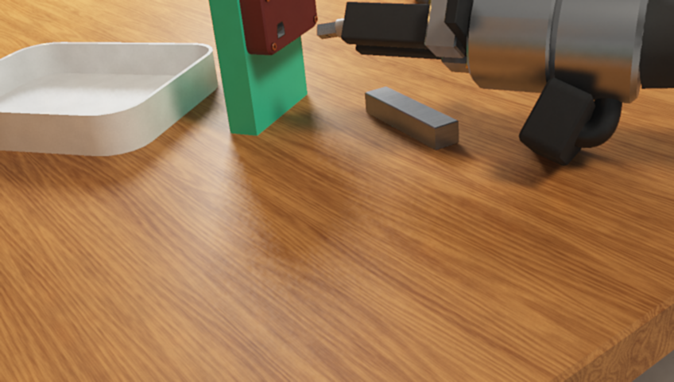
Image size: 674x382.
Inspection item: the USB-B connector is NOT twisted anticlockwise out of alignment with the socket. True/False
True
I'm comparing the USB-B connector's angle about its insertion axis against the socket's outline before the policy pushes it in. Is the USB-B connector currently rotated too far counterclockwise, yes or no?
No.
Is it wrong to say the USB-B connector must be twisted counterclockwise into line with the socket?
No
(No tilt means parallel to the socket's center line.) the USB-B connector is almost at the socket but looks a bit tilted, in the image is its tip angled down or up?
its tip is angled down.
